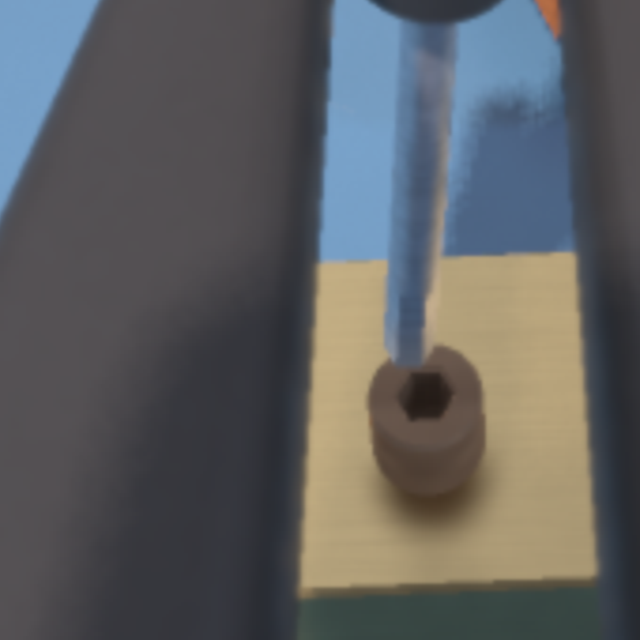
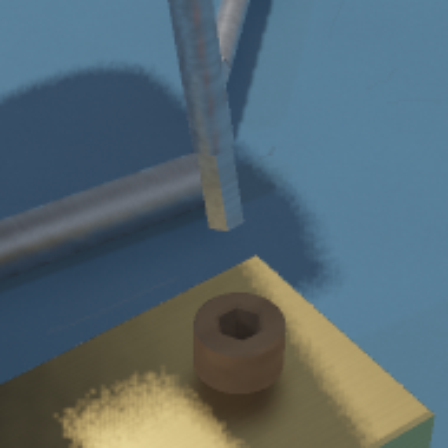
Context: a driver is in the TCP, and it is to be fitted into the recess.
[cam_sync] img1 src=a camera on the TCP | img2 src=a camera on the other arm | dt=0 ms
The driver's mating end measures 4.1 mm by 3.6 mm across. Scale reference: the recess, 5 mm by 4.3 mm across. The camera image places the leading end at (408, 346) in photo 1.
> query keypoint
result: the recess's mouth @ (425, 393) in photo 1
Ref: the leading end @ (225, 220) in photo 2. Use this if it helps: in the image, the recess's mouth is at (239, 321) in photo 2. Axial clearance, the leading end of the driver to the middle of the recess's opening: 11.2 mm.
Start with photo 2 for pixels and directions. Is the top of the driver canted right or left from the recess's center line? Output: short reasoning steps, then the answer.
Leading end at (225, 220)
20 mm back along its center line: (199, 58)
If it were straight, that would be at (230, 60)
The difference has a component of 30.5 px left
At about 10.59 px/mm, that's 30.5 / 10.59 = 2.9 mm
Its top leans asin(2.9 / 20) = 8° that way, so its leading end points right
Answer: left

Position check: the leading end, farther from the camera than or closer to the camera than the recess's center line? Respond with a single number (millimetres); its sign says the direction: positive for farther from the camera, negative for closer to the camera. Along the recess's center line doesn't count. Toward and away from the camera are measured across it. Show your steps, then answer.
Photo 2: leading end at (225, 220), recess at (239, 321)
Photo 1: leading end at (408, 346), recess at (425, 393)
Let g be the gap along the axis, d the offset away from photo 2's camera, and s the offset to the right in photo 2
s ≈ -1.8 mm
In photo 2 it looks 10.3 mm out along the axis: 0.71 g + 0.7 d = 10.3
In photo 1 it looks 3.4 mm out along the axis: 0.57 g - 0.59 d + 0.57 s = 3.4
Solving: g = 11.2 mm, d = 3.3 mm
Answer: +3.3
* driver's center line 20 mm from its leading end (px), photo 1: (418, 197)
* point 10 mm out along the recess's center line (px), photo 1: (418, 314)
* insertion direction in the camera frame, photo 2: [-0.01, 0.68, 0.73]
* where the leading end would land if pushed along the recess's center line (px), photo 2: (223, 299)
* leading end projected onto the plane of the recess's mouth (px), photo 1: (417, 436)

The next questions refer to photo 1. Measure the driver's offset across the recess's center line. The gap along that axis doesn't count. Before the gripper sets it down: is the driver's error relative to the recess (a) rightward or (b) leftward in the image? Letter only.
b
